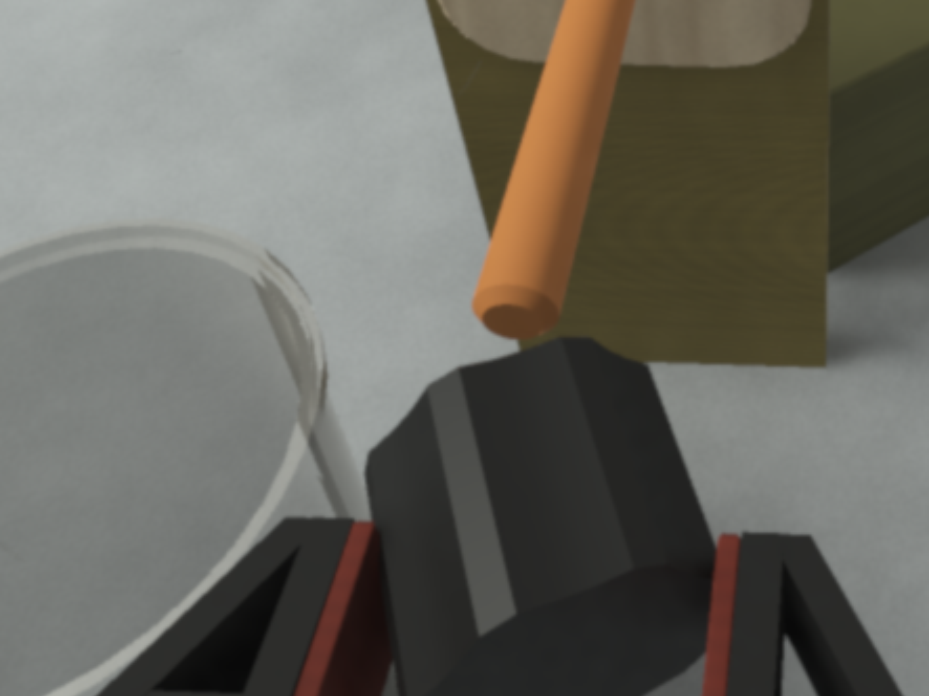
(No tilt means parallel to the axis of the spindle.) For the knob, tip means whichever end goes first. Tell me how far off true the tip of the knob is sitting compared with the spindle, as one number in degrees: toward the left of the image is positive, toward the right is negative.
25°
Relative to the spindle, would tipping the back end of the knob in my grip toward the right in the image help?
No
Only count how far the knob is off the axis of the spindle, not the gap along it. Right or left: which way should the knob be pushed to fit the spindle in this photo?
It should be pushed to the left.
